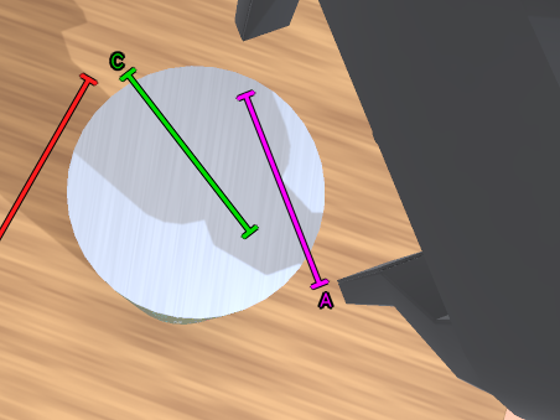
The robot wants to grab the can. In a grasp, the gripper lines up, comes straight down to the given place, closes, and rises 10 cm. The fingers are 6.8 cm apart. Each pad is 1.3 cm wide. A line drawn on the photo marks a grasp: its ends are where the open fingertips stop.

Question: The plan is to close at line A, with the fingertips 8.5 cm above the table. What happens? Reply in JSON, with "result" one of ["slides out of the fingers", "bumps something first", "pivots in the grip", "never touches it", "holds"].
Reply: {"result": "slides out of the fingers"}
